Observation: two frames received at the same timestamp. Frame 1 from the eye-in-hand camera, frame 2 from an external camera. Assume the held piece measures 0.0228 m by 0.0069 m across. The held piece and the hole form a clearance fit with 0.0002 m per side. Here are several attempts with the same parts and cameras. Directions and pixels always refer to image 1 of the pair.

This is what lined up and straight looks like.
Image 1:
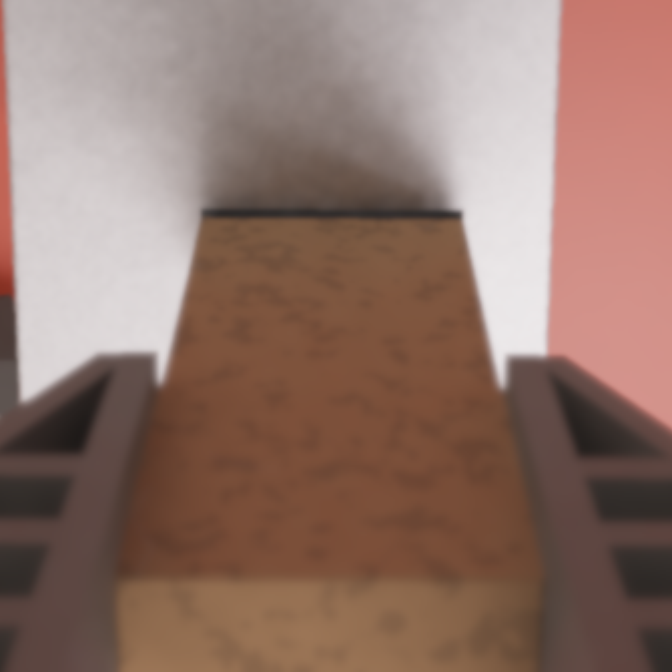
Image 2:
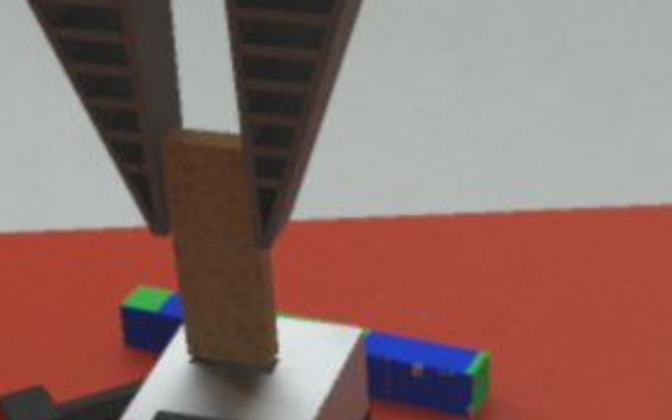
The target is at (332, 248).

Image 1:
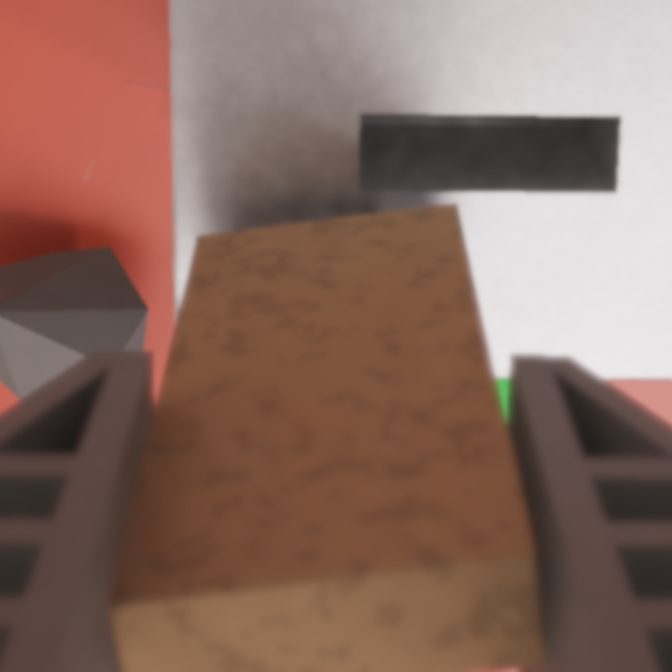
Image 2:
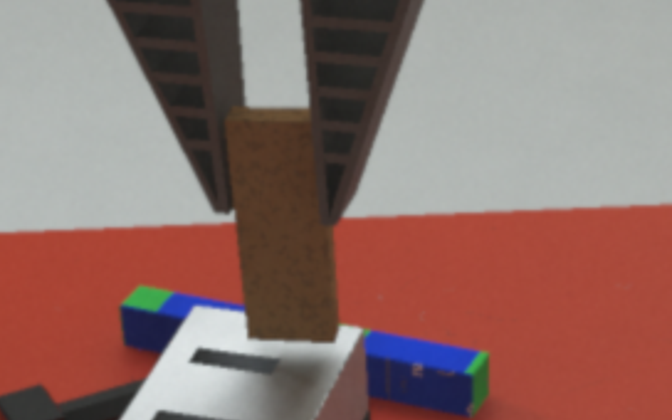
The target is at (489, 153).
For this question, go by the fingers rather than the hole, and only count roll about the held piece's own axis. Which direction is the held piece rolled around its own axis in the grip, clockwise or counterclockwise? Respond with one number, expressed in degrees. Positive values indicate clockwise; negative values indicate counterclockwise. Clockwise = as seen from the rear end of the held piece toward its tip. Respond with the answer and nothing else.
-8

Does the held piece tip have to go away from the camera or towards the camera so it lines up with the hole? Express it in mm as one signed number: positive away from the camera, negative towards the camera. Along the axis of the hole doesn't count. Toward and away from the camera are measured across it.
-6.1

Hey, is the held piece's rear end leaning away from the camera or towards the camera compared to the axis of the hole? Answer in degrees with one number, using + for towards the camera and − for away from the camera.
-1
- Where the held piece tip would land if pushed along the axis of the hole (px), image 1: (332, 238)
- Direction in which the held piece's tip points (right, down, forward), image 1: [-0.01, -0.26, 0.97]

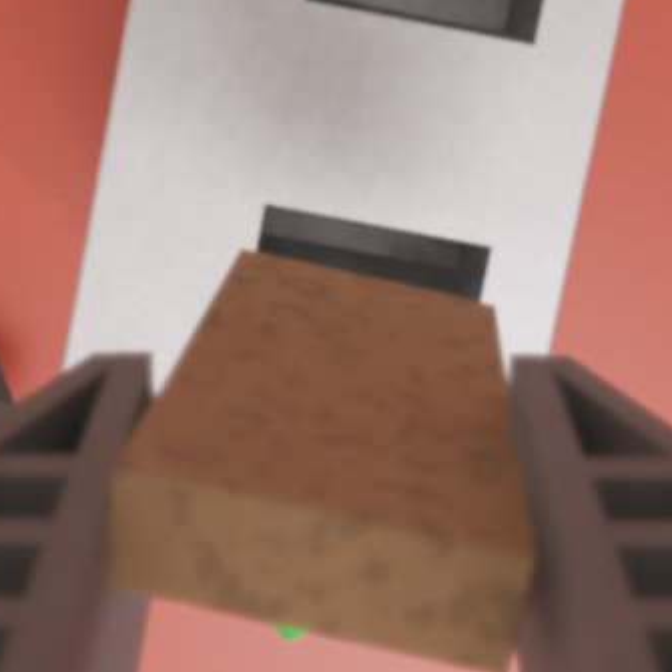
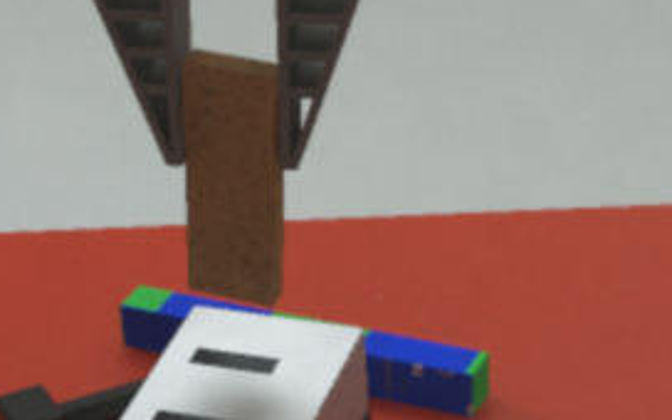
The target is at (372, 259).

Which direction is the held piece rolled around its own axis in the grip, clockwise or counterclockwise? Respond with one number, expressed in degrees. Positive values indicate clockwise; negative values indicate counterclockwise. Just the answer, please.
+12

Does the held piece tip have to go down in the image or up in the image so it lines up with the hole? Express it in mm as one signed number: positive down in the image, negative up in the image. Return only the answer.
-0.9

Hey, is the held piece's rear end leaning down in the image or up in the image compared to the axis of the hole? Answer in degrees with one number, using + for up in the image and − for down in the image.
0
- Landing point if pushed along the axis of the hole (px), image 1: (350, 268)
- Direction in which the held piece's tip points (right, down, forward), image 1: [0.04, -0.12, 0.99]

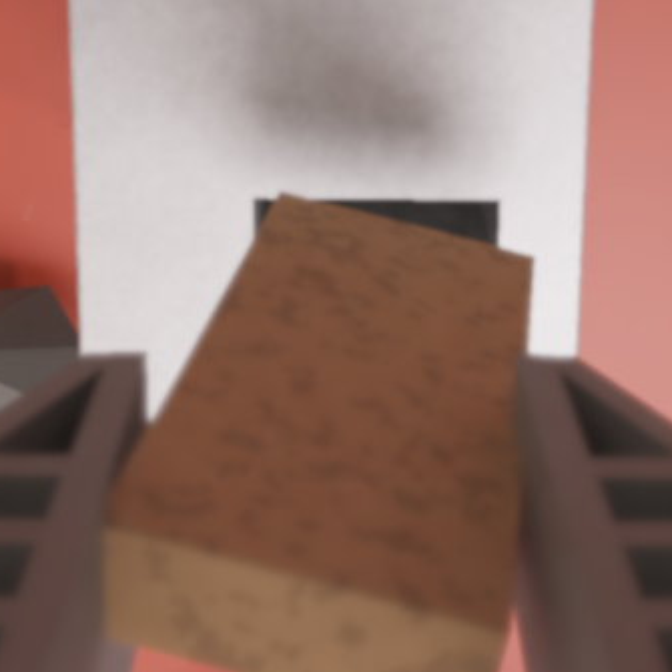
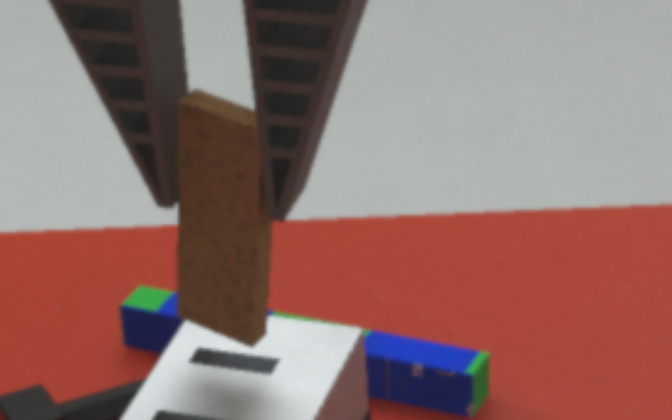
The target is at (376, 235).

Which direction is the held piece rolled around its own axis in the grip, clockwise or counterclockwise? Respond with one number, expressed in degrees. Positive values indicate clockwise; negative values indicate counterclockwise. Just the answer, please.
+12

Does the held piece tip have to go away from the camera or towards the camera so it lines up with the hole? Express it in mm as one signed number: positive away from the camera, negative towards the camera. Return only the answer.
+1.6

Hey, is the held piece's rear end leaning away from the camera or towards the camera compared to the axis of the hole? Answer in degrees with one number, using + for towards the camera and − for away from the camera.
+1
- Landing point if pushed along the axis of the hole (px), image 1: (394, 217)
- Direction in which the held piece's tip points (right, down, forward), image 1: [0.12, -0.25, 0.96]
